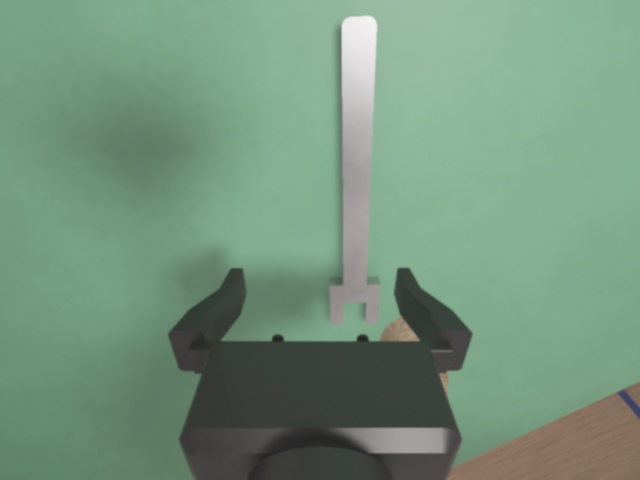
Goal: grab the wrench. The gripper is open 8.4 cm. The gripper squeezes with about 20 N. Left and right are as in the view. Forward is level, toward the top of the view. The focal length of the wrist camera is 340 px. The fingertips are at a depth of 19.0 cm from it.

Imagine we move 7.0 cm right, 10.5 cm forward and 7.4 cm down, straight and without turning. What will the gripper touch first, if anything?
The wrench

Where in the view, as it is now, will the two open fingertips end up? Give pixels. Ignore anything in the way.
[368, 62] and [511, 62]

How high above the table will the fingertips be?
0.6 cm
